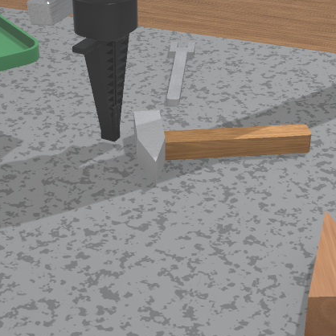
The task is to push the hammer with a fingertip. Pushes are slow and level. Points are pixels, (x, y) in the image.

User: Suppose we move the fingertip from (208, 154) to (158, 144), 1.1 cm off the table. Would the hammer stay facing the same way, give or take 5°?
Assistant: No
